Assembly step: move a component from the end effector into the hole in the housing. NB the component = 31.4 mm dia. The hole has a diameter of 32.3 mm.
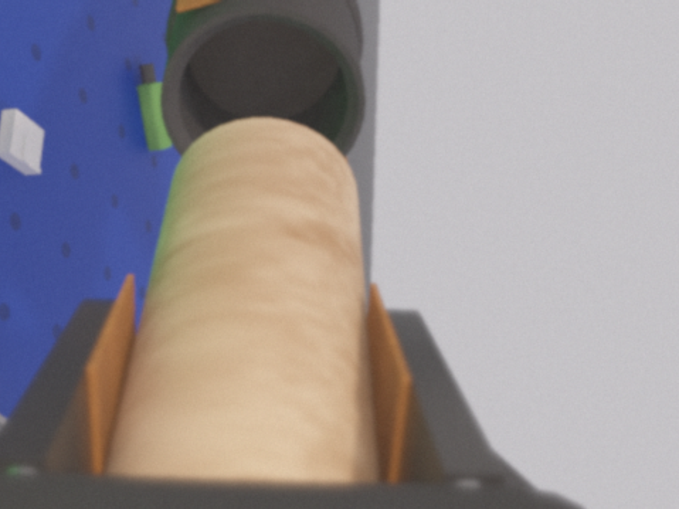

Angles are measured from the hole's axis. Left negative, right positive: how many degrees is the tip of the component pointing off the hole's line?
2°
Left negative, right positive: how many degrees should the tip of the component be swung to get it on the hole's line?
-2°
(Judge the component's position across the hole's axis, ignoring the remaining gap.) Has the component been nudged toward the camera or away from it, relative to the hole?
Away from it
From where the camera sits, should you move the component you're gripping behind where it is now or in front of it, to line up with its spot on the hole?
In front
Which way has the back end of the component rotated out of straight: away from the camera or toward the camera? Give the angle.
Toward the camera, 2°
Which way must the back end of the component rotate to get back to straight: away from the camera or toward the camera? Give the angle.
Away from the camera, 2°
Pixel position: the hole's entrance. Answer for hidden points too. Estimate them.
(262, 109)
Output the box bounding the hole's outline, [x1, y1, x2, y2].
[177, 26, 348, 180]
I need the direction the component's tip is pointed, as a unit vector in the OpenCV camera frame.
[0.04, -0.69, 0.72]
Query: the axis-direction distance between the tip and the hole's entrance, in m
0.0243
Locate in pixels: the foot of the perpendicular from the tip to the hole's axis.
(260, 183)
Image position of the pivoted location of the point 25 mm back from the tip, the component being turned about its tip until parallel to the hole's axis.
(262, 296)
